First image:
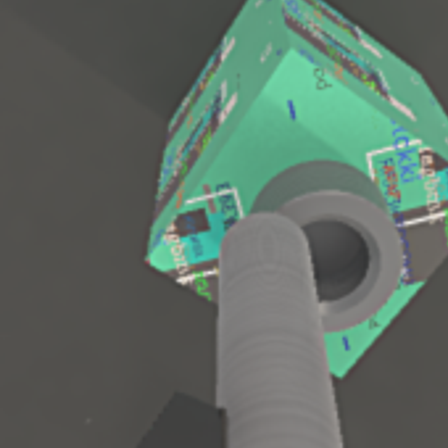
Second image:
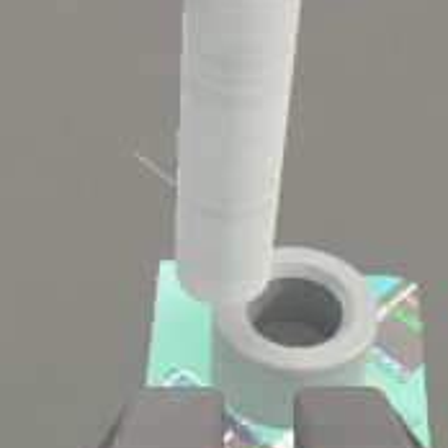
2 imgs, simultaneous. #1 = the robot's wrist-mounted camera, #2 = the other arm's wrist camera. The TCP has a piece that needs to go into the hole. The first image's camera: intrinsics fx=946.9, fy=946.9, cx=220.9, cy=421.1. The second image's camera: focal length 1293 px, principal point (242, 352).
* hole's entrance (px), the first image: (325, 266)
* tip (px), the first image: (264, 254)
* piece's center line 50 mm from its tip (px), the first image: (274, 396)
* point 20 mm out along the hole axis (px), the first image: (334, 312)
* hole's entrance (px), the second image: (296, 304)
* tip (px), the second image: (222, 272)
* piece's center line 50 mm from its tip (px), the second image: (238, 43)
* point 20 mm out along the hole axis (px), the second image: (306, 227)
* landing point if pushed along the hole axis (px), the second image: (219, 305)
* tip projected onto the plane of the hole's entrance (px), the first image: (262, 236)
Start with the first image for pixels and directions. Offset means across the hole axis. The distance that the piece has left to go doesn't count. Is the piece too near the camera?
Yes
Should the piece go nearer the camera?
No
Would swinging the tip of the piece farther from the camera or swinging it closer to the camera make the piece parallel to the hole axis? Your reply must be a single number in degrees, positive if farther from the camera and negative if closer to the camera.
0
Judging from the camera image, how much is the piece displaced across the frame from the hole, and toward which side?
11.6 mm toward the left
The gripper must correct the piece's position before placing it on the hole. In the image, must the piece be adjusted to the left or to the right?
To the right
